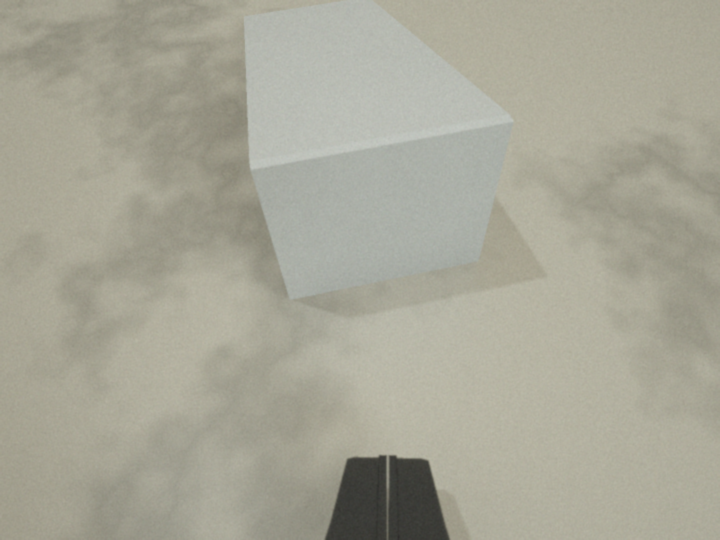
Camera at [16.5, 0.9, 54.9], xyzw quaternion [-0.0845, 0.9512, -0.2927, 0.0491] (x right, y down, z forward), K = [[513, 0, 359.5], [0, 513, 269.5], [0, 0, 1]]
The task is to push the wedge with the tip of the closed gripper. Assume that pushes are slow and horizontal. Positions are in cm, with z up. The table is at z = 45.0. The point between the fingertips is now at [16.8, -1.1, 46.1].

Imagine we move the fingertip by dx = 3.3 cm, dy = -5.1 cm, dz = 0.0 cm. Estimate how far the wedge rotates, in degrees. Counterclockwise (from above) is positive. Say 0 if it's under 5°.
-12
